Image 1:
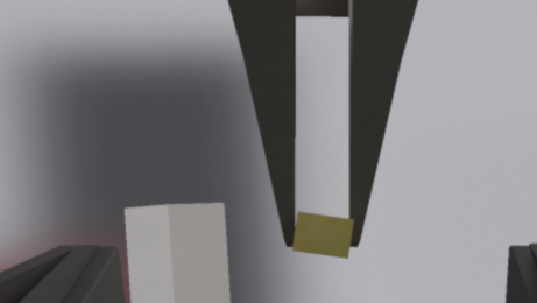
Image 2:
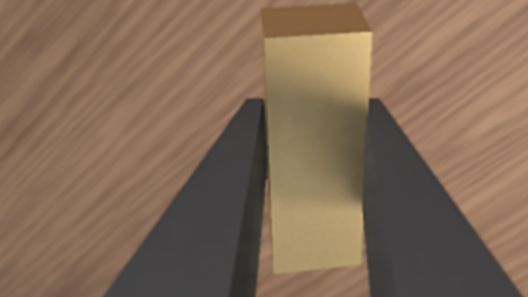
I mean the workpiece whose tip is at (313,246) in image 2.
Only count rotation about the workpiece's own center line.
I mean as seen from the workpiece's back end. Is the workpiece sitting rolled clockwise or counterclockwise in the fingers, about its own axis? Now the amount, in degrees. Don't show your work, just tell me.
8° counterclockwise

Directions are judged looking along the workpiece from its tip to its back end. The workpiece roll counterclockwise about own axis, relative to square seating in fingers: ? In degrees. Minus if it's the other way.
-8
